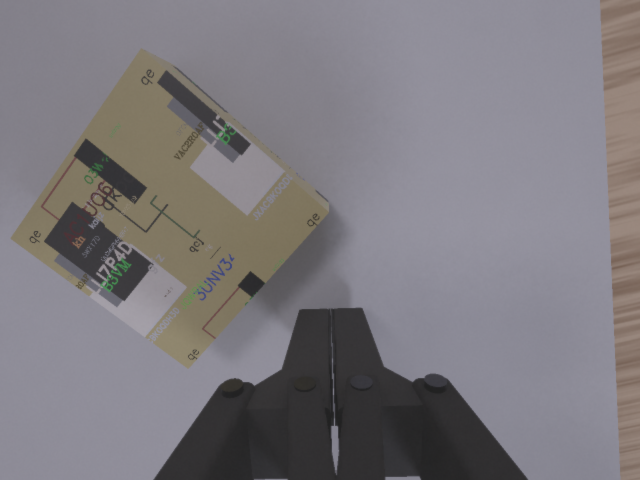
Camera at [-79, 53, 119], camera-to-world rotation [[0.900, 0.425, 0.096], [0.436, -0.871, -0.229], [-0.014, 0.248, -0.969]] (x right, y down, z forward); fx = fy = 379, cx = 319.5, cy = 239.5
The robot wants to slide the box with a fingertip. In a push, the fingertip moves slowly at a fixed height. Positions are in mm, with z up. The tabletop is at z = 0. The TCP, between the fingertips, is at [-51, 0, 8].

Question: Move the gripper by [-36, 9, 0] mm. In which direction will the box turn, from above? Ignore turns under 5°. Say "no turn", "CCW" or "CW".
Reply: no turn
